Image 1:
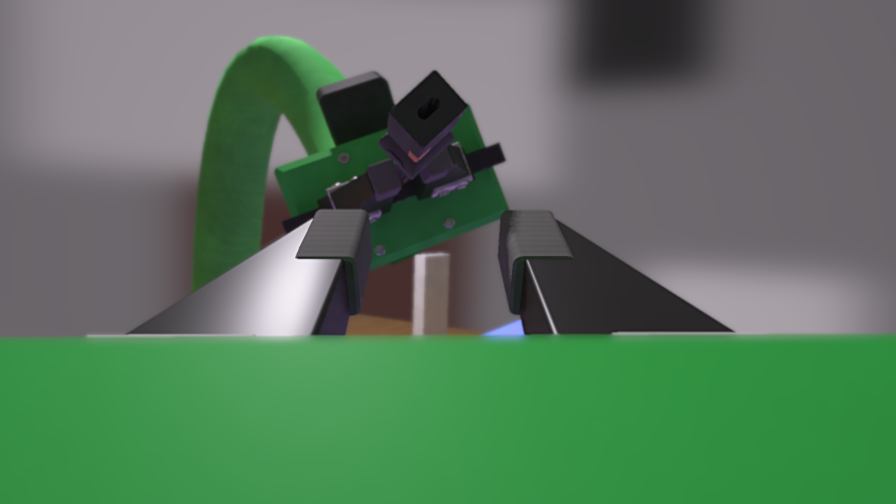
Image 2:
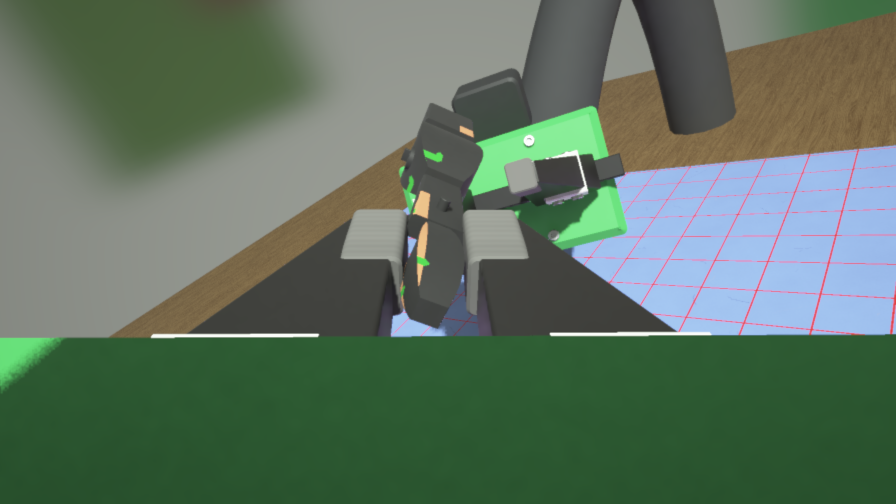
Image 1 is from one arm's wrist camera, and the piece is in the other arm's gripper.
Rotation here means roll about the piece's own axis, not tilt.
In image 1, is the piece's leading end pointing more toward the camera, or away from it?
toward
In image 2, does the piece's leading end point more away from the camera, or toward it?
away
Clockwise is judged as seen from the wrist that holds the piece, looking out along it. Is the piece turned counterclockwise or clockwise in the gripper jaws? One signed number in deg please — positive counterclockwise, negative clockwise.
-23
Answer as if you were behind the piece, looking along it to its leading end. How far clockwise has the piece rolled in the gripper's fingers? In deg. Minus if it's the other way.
+23
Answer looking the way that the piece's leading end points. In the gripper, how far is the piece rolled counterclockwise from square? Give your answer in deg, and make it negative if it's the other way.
-23
